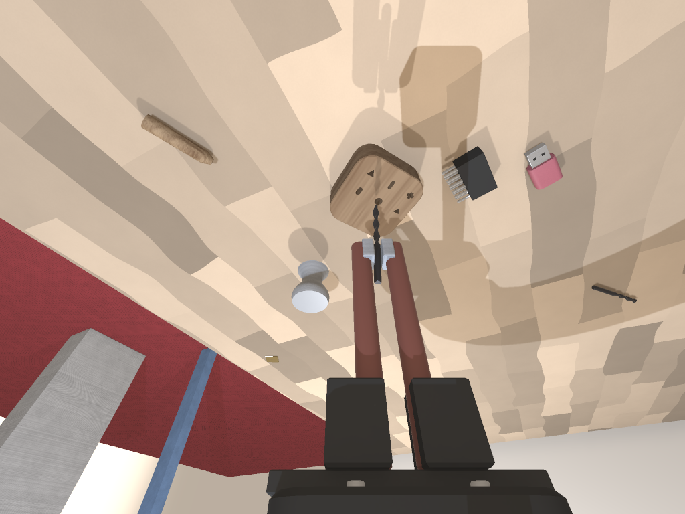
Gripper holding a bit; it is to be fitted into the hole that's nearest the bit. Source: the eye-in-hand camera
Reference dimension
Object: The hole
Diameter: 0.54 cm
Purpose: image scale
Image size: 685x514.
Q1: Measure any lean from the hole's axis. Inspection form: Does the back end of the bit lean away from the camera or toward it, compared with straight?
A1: The back end leans 8° away from the camera.
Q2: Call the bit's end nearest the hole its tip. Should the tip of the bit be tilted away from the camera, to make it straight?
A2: Yes
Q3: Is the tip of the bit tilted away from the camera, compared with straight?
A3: No
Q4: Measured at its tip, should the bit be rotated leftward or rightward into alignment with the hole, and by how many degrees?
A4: Leftward, 5°
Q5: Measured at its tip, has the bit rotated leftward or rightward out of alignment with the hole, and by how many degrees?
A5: Rightward, 5°
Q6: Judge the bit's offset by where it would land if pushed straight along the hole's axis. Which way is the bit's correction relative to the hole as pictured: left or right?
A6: Right
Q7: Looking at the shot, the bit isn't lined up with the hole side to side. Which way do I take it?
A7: Right
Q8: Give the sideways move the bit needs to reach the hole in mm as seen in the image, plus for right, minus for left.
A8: +2.2 mm
